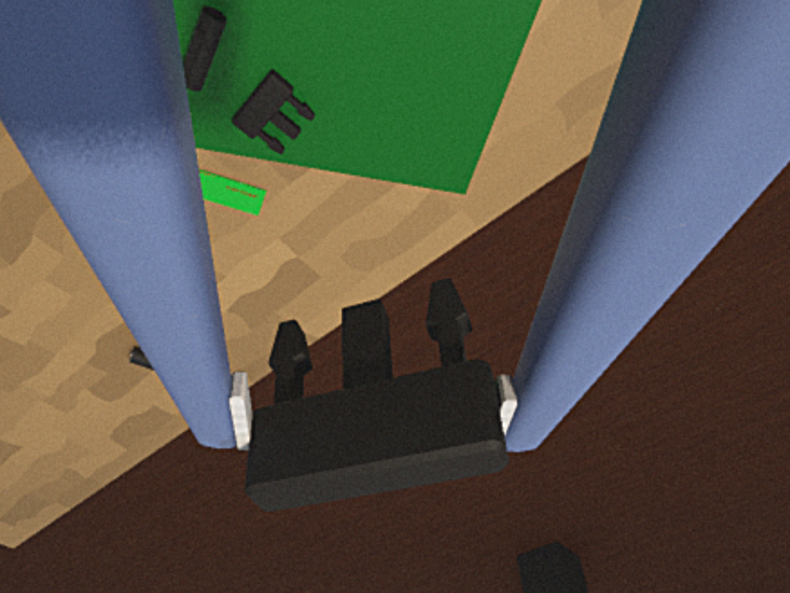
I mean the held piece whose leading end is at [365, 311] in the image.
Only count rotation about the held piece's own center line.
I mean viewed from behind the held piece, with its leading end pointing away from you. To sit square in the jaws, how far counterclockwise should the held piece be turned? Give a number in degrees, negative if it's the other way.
-21

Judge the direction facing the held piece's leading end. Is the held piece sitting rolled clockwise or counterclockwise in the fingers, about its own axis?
clockwise

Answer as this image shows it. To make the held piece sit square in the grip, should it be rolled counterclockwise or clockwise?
clockwise
